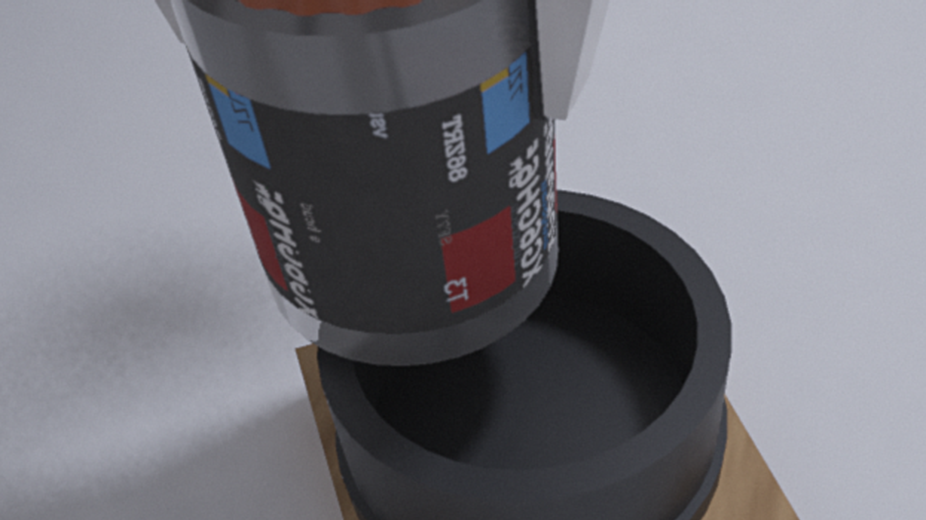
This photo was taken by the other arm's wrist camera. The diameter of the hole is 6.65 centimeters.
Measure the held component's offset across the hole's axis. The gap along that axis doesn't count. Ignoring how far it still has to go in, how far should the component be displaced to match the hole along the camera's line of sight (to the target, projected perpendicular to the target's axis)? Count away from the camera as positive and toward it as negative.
-18.3 mm
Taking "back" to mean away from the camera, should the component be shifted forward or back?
forward
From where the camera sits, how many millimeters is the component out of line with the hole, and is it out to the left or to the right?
19.3 mm, to the left
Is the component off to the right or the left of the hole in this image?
The left
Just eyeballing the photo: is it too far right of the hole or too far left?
It's too far left.
